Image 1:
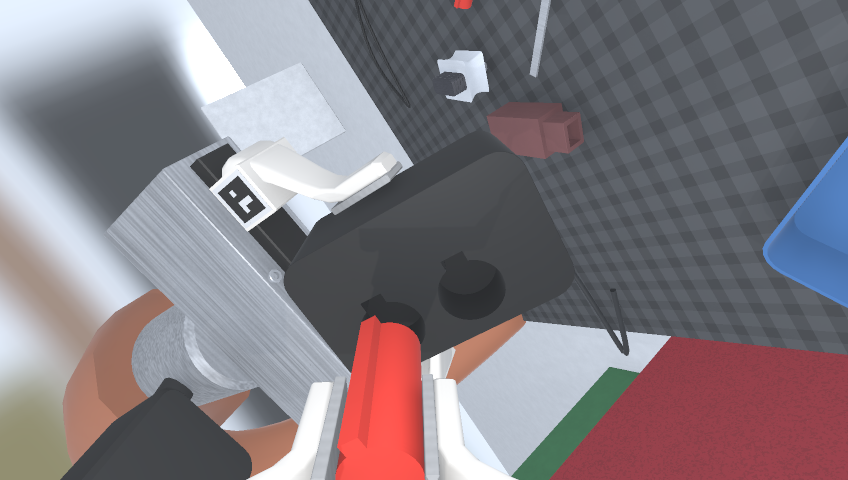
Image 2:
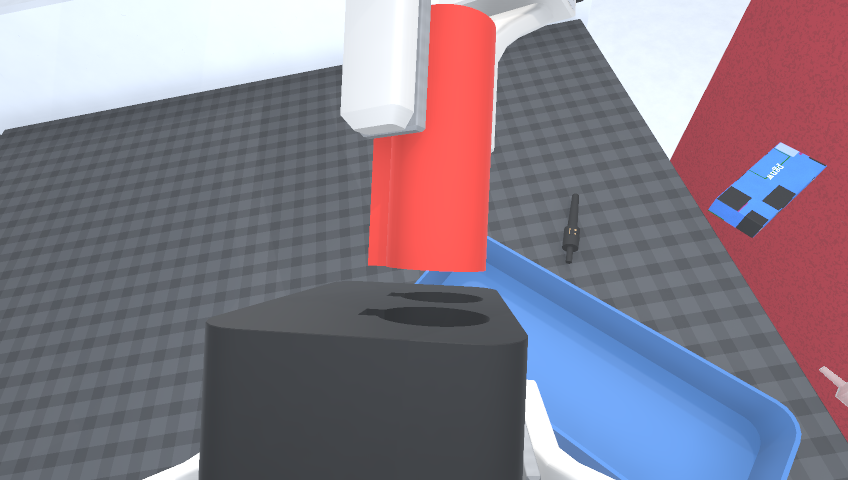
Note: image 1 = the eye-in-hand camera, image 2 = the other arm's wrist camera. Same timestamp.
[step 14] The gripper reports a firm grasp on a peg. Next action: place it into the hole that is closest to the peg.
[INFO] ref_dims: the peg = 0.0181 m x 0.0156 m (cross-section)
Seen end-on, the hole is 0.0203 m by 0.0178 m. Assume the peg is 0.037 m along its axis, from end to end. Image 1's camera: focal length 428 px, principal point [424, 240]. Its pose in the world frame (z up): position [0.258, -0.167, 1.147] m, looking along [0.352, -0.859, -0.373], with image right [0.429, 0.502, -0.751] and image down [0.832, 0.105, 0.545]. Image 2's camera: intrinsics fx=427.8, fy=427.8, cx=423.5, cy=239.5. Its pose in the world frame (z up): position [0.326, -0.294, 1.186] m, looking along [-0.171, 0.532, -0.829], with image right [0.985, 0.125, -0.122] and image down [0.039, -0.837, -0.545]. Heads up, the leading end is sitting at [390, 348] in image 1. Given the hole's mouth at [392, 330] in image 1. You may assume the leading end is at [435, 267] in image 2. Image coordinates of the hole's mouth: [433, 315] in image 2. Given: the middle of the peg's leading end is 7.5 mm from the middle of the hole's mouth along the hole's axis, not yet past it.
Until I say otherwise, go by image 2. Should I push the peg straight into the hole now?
Yes. It's lined up and straight, so guide it straight in.
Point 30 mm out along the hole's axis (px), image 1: [386, 414]
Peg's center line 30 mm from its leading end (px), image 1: [382, 445]
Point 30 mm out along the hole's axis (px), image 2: [440, 125]
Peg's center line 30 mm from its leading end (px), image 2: [444, 77]
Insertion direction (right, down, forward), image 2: [-0.04, 1.00, -0.01]
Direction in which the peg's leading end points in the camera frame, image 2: [-0.05, 1.00, -0.01]
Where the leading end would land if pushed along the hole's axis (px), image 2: [433, 316]
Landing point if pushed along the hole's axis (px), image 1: [391, 331]
